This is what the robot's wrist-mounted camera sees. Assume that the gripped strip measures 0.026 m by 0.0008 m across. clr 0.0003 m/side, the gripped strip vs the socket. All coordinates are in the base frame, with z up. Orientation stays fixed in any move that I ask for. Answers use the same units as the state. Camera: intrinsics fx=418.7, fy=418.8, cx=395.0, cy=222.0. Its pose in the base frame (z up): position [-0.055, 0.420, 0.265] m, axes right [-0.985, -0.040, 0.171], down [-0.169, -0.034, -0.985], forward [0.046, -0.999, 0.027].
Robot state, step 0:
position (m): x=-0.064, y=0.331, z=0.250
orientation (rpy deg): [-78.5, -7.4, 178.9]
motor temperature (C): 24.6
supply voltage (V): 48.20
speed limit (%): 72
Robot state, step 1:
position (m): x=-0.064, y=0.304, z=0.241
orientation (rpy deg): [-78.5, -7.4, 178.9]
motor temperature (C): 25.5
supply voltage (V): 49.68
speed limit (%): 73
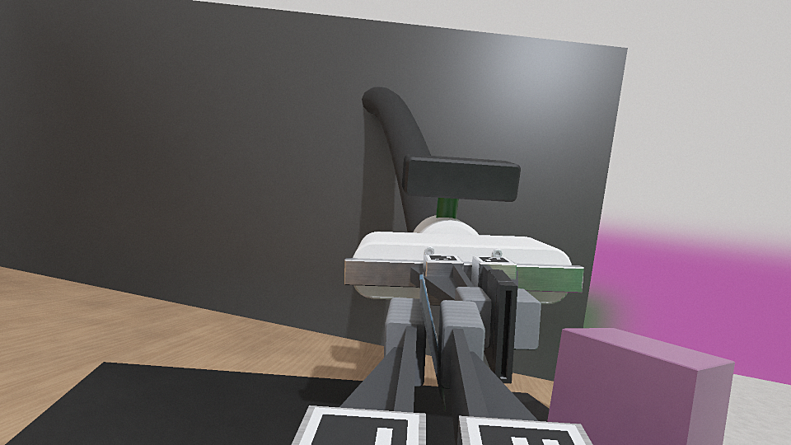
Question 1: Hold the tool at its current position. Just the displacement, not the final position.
x=0.000, y=0.000, z=0.000

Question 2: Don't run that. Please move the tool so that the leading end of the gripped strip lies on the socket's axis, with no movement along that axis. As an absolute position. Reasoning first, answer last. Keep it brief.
Now at x=-0.064, y=0.304, z=0.241
Move by x=-0.023, y=0.000, z=-0.002
x: -0.064 - 0.023 = -0.087
y: 0.304 + 0.000 = 0.304
z: 0.241 - 0.002 = 0.239
Answer: x=-0.087, y=0.304, z=0.239
